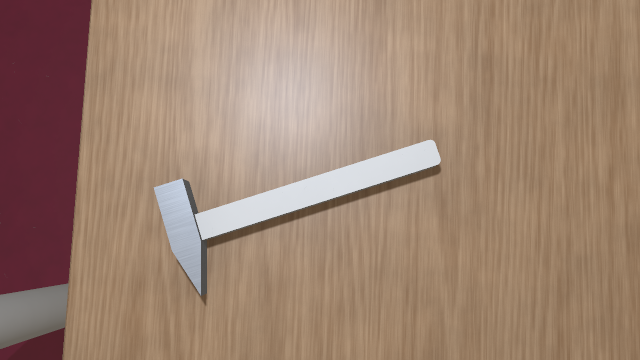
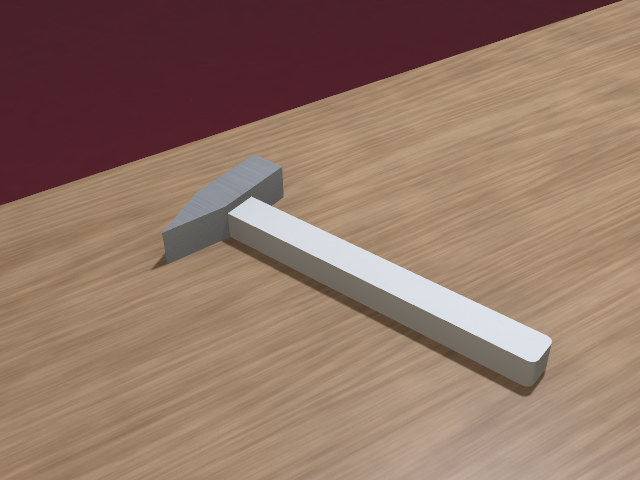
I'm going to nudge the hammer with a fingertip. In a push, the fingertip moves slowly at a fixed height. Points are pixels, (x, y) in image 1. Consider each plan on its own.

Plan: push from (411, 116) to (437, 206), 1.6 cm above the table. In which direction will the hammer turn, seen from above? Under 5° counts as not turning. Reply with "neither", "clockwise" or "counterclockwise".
clockwise

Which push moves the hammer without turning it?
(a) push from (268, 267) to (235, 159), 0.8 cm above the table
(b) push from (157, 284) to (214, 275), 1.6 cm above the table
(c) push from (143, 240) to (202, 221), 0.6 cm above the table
(c)

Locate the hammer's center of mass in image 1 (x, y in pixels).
(201, 223)

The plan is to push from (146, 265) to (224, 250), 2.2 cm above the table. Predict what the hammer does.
It slides, and turns counterclockwise by about 40° (seen from above).

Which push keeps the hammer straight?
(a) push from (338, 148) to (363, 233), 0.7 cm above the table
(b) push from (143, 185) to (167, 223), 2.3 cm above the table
(b)

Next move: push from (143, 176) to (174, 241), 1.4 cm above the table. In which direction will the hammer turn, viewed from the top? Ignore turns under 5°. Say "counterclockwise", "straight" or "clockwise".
straight
